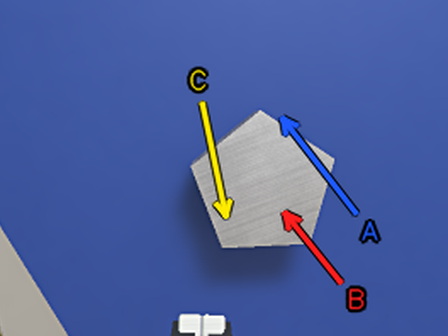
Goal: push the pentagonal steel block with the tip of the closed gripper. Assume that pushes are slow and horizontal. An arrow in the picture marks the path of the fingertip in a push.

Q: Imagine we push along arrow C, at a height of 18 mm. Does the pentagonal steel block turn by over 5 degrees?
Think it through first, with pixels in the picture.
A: The push goes from (202, 103) to (225, 215).
In the picture, it goes mostly down.
The center of mass is at (260, 182).
The push's line passes left of the center of mass.
Pushing down, left of the center of mass, turns it counterclockwise.
Answer: Yes
